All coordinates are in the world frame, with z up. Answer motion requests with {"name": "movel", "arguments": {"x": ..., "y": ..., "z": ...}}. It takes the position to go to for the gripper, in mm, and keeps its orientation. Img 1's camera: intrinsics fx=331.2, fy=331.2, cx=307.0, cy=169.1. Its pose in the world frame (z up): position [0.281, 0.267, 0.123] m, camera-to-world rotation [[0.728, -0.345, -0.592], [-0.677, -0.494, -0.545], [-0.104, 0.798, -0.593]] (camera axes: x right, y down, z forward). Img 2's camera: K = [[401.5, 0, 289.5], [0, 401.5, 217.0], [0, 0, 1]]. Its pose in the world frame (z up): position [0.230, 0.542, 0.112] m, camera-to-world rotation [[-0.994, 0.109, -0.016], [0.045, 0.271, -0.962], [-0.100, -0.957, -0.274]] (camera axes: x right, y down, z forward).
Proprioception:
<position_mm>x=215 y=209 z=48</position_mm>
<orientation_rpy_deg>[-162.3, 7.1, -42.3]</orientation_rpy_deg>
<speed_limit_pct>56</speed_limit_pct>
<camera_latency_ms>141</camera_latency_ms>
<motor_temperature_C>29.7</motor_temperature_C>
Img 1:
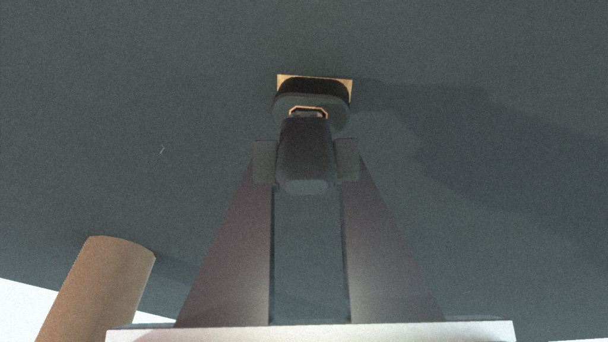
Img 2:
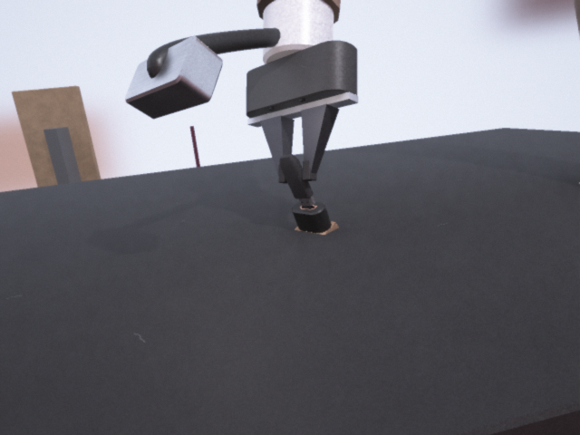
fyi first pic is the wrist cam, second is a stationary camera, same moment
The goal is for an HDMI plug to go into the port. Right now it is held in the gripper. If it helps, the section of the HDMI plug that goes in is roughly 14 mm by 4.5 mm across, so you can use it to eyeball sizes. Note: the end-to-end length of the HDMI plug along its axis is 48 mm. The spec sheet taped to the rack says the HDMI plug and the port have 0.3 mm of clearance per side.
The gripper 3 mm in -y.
{"name": "movel", "arguments": {"x": 215, "y": 206, "z": 48}}
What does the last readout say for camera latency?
141 ms
